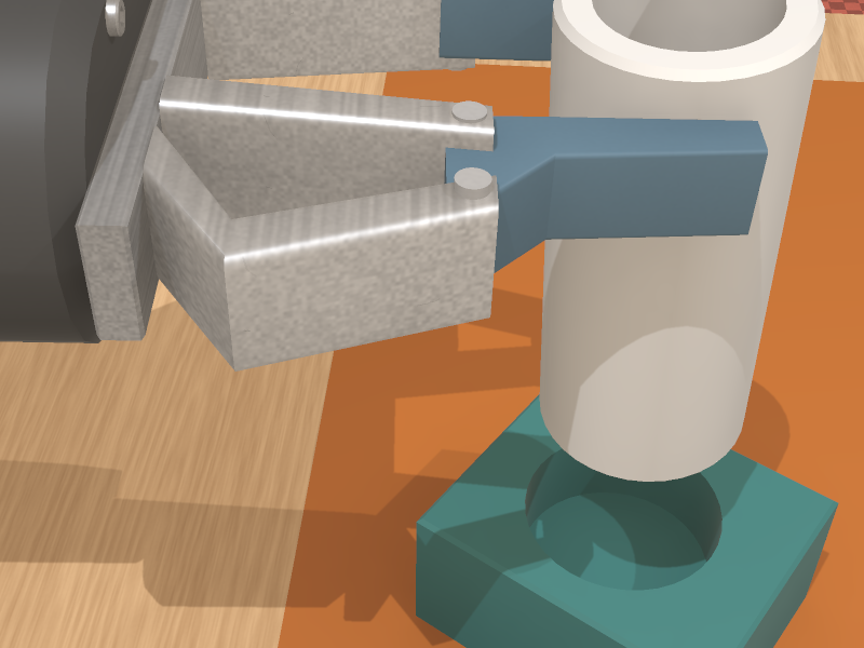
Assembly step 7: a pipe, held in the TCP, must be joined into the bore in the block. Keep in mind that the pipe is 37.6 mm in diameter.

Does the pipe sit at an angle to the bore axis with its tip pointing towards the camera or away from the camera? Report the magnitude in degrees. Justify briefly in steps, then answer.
If it were straight, the pipe would be seen about 45° from end-on
It's seen about 43° from end-on
Its back end leans 45 - 43 = 2° towards the camera, so its tip points away from the camera
Final answer: away, 2 deg

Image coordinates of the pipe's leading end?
(641, 402)

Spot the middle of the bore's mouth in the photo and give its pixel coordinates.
(623, 509)

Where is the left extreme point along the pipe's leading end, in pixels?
(541, 386)

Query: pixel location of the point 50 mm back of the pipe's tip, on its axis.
(666, 189)

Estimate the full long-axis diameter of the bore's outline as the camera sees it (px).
199 px

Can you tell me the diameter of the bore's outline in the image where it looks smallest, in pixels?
150 px

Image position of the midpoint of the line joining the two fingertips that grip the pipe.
(723, 89)

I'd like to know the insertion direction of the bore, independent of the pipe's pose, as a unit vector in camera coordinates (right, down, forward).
[-0.01, 0.73, 0.68]

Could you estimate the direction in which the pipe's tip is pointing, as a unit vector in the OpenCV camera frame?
[0.04, 0.71, 0.70]

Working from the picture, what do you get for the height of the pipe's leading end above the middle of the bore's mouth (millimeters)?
30.5 mm

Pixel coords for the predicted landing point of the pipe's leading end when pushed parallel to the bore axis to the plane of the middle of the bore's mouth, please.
(622, 507)

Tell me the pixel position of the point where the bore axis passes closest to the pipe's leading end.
(641, 403)

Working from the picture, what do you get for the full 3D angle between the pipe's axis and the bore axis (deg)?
3 deg
